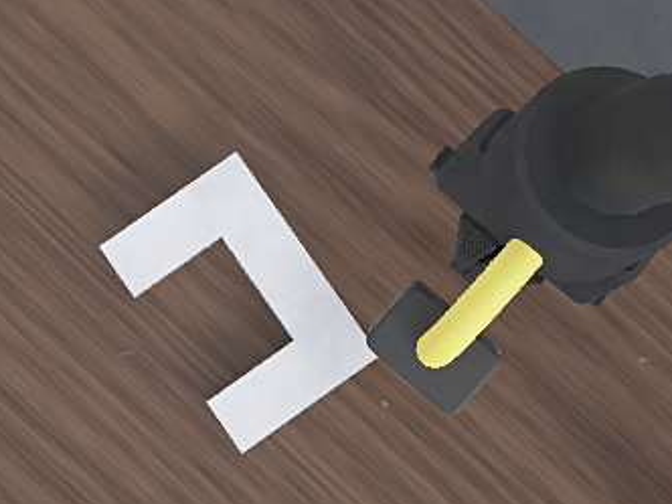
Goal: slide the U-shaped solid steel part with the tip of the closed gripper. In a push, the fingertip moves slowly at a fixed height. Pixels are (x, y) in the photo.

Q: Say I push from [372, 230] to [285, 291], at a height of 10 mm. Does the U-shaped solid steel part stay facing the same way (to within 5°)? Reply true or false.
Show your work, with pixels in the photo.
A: In the photo, it goes mostly left.
The center of mass is at [250, 293].
The push's line passes below the center of mass.
Pushing left, below the center of mass, turns it clockwise.
Answer: false
